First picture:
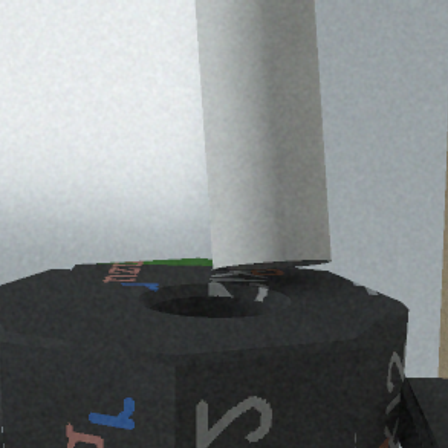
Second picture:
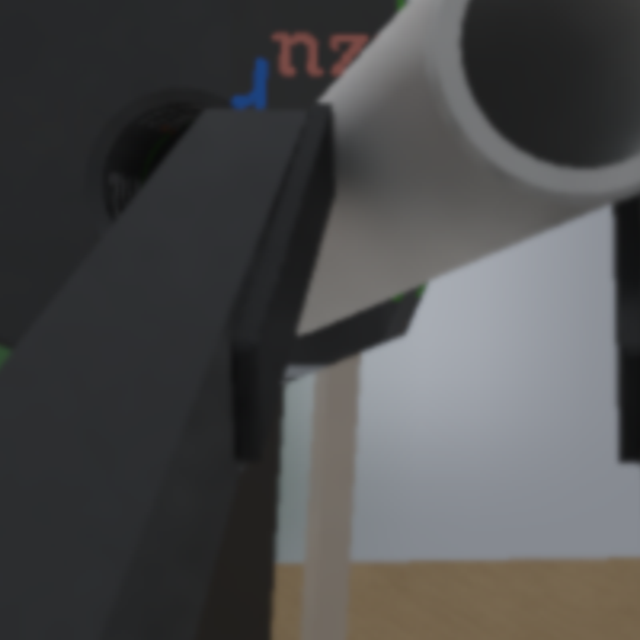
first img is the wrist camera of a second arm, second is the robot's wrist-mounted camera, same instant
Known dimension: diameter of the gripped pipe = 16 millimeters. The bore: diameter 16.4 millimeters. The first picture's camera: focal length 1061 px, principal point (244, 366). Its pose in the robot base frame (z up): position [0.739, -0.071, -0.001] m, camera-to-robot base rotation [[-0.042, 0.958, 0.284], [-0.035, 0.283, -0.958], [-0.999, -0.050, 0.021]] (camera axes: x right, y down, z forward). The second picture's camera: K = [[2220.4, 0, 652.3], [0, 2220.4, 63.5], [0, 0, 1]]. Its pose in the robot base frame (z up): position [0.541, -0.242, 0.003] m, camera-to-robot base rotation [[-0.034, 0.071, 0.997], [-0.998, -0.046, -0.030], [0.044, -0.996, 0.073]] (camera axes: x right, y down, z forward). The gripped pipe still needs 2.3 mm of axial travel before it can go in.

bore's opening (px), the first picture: (214, 299)
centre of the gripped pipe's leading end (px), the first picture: (272, 265)
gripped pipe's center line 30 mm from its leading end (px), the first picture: (257, 42)
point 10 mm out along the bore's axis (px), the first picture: (215, 220)
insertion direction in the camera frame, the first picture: [-0.02, 0.96, 0.28]
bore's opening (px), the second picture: (179, 181)
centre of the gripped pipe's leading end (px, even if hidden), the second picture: (285, 256)
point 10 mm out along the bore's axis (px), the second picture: (161, 177)
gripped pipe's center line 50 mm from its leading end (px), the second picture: (367, 198)
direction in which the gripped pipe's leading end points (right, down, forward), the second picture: [-0.29, 0.17, 0.94]
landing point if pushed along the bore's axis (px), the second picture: (288, 256)
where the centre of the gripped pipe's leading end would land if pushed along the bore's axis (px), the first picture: (271, 282)

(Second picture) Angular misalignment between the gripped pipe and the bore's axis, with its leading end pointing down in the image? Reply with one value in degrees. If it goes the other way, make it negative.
5

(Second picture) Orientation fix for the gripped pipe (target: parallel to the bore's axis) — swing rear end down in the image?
yes

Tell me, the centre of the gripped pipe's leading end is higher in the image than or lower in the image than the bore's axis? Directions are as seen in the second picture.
lower

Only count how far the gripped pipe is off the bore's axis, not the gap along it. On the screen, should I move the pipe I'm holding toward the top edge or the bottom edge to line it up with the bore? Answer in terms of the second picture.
top

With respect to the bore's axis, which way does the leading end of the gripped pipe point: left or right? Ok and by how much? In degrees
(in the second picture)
left, 15°

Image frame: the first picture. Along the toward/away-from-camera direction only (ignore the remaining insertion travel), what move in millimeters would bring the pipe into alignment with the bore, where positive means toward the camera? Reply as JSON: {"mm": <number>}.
{"mm": 11.3}

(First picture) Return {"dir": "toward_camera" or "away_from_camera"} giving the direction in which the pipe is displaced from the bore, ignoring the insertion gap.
{"dir": "away_from_camera"}
